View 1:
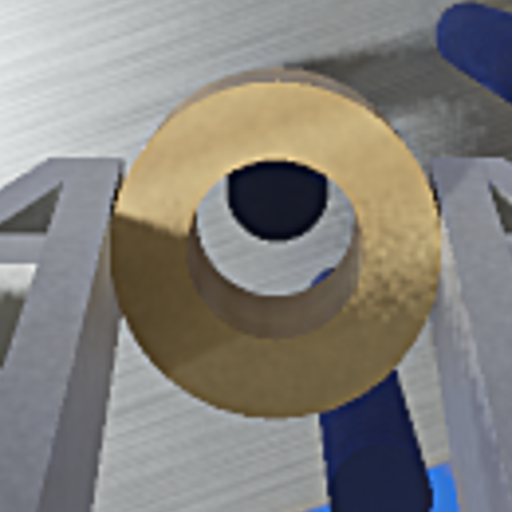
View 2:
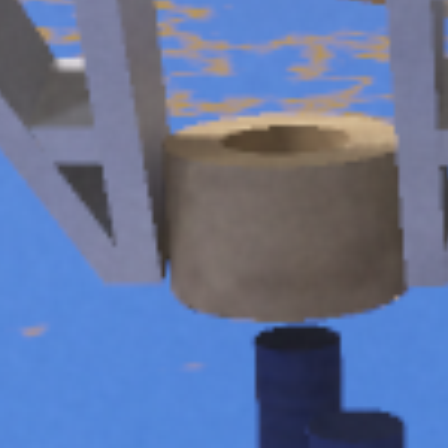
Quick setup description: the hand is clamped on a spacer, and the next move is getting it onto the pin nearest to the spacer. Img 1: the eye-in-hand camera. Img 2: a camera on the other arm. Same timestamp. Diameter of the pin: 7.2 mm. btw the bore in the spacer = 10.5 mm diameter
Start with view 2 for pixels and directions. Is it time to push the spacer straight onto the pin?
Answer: Yes. It's lined up and straight, so push it straight on.
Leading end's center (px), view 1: x=275, y=215
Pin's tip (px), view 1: x=277, y=189
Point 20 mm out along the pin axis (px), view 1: x=280, y=243
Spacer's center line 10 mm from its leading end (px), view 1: x=275, y=242
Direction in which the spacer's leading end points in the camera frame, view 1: [0.00, 0.07, 1.00]
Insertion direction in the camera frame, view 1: [-0.01, 0.06, 1.00]
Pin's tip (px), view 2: x=297, y=338
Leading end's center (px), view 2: x=292, y=288
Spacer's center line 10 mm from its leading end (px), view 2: x=287, y=169
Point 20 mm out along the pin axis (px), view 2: x=288, y=100
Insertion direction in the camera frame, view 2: [-0.01, 0.94, 0.34]
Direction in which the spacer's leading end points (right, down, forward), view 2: [0.00, 0.94, 0.33]
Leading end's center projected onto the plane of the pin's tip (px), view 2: x=294, y=341
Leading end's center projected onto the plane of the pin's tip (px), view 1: x=275, y=204

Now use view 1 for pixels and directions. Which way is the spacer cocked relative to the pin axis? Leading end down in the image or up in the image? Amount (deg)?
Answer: 1° down

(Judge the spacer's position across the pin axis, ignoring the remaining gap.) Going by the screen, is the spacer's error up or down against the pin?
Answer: The error is down on the screen.
